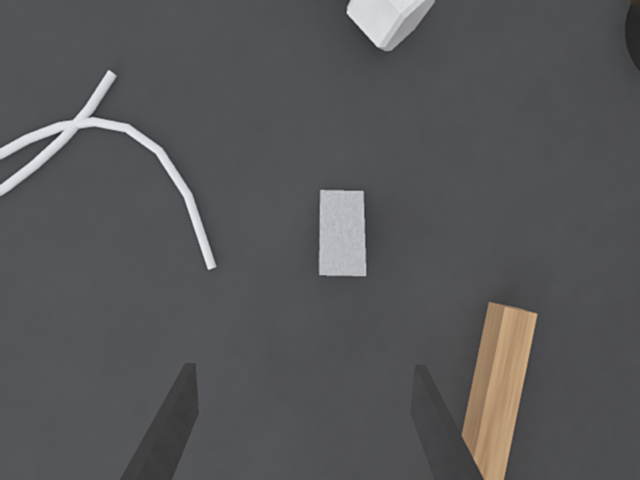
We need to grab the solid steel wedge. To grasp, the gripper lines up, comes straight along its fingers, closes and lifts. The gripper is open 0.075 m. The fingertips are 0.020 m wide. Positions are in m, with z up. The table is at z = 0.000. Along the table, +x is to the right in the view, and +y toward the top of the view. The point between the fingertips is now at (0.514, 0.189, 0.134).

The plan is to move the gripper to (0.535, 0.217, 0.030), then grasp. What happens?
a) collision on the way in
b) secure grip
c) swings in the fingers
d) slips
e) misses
e
